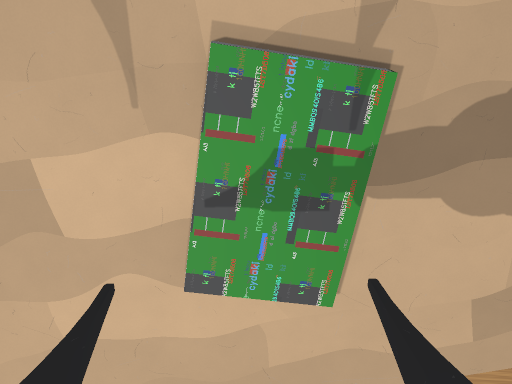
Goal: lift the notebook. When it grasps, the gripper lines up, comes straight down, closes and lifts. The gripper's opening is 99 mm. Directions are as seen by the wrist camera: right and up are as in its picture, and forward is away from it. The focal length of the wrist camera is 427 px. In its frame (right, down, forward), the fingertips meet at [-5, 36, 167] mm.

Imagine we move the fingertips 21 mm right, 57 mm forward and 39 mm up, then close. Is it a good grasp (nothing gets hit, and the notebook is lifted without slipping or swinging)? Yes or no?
Yes

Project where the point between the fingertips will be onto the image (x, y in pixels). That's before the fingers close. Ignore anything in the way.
[285, 187]

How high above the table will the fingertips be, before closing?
5 mm
